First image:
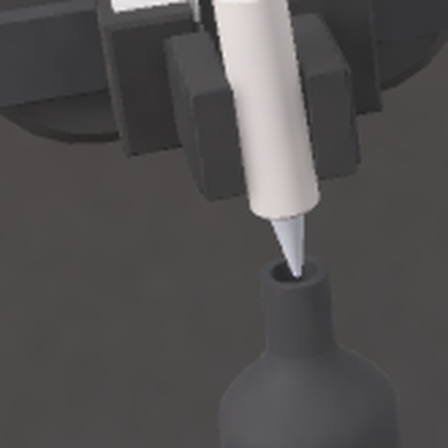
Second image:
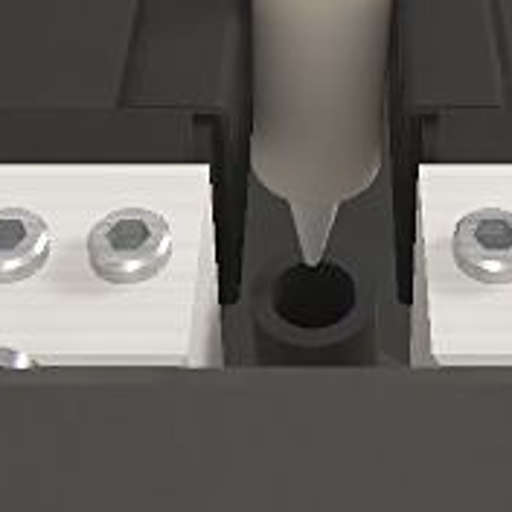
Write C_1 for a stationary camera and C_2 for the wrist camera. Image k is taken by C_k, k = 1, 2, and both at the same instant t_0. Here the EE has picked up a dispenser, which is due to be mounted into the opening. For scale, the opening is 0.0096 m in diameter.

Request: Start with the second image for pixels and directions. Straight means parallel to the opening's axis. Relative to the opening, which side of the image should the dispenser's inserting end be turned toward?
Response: Right
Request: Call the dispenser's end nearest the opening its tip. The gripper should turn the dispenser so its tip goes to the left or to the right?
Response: So the tip goes to the right.
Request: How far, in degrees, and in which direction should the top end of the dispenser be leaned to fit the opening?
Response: 3° to the left
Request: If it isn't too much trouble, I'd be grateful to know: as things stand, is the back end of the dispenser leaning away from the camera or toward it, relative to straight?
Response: Toward
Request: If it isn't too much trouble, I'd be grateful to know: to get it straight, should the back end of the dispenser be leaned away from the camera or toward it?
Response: Away
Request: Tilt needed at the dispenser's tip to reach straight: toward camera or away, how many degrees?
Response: Toward, 2°
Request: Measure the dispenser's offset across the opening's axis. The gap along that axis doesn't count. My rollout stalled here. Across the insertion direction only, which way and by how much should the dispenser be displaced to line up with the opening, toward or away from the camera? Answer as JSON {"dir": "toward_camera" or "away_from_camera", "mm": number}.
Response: {"dir": "toward_camera", "mm": 3.8}
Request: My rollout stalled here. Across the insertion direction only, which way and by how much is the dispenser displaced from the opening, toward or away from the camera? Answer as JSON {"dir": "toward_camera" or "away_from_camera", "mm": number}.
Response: {"dir": "away_from_camera", "mm": 3.8}
